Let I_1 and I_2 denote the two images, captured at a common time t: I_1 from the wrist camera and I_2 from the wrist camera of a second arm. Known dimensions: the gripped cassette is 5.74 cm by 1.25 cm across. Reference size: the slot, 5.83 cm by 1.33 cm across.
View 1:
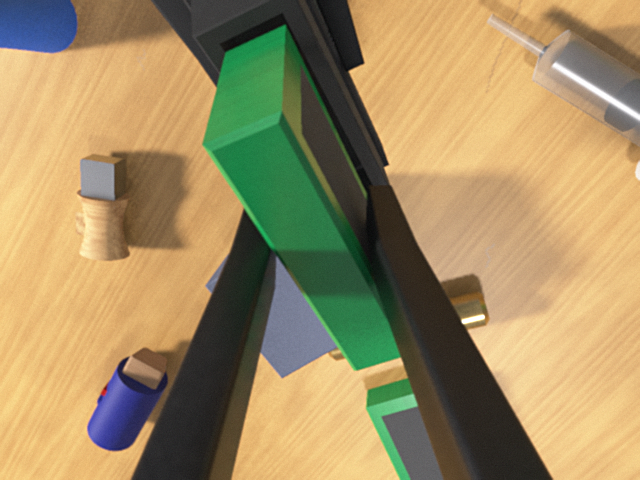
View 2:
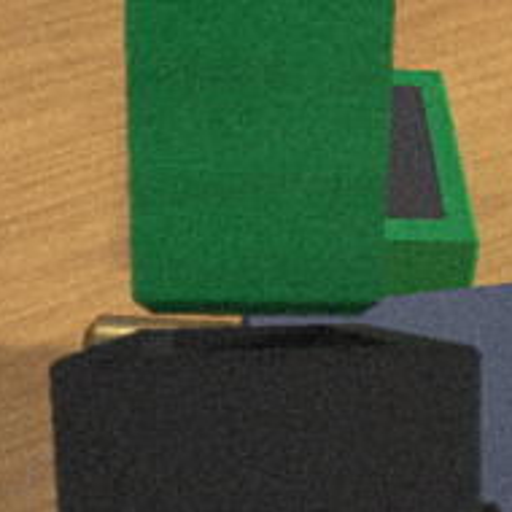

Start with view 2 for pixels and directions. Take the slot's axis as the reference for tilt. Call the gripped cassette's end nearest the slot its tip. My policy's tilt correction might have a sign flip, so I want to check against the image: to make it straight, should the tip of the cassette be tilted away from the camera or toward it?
The tip should be tilted toward the camera.
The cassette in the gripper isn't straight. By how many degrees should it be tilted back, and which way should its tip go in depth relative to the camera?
14°, tip toward the camera
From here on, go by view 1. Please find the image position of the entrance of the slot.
(312, 133)
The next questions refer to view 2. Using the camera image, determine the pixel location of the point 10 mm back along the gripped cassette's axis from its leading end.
(250, 52)
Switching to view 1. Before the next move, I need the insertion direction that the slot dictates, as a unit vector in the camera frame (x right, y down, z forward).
[-0.18, -0.77, 0.62]
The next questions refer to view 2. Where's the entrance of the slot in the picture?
(253, 334)
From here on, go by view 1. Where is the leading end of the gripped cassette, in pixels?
(318, 157)
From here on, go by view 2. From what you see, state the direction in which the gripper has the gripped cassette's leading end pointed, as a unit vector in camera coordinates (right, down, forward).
[-0.02, 0.89, 0.45]
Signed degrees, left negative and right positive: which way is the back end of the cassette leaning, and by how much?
+2°
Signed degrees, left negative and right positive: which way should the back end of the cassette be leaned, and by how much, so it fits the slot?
-2°
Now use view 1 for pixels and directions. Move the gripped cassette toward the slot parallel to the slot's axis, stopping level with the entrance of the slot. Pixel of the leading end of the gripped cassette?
(312, 132)
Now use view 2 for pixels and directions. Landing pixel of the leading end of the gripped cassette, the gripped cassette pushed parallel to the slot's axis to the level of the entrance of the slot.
(253, 334)
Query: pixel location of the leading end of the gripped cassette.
(249, 211)
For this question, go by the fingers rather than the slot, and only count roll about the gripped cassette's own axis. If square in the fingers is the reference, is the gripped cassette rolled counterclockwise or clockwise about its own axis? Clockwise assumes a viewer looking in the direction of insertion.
counterclockwise
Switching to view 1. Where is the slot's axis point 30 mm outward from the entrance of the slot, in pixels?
(336, 234)
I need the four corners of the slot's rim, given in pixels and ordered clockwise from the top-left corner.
(219, 43), (282, 12), (378, 196), (332, 215)
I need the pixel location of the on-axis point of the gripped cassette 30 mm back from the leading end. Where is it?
(323, 246)
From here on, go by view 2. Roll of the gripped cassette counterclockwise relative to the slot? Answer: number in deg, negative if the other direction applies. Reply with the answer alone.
0
